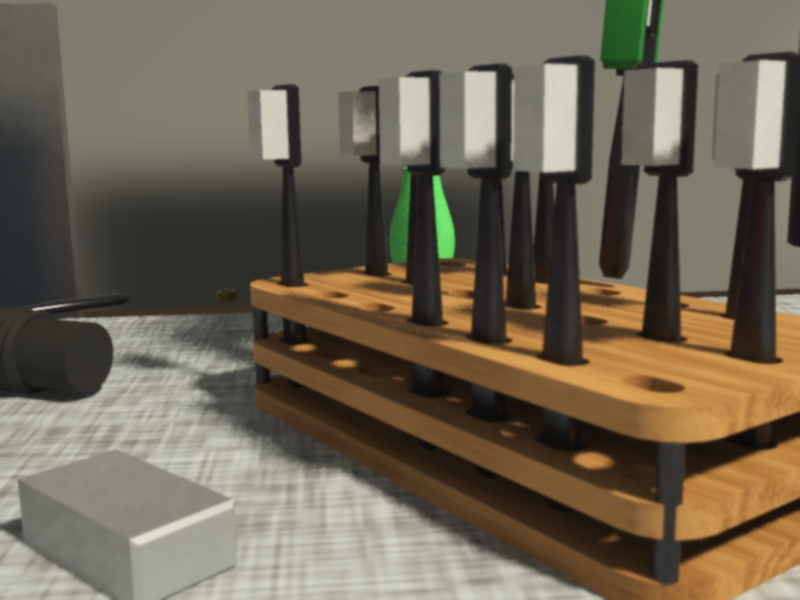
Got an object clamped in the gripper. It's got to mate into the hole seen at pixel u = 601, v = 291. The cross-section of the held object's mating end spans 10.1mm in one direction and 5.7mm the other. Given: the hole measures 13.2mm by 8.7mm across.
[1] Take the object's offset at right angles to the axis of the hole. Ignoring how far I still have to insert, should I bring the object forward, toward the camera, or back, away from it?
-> I should bring it forward.

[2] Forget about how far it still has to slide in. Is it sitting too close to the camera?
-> No

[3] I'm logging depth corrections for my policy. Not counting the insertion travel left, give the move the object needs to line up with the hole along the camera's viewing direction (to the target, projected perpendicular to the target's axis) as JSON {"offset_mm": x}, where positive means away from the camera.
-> {"offset_mm": -8.7}

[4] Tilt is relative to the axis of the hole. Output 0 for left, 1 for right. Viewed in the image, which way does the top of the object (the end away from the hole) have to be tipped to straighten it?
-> 0

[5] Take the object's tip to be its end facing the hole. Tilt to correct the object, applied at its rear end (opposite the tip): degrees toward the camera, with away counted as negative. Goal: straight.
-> 4°

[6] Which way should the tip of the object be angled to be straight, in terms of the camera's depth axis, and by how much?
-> Away from the camera, 4°

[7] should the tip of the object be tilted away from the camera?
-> yes

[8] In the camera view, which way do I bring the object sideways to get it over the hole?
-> To the left
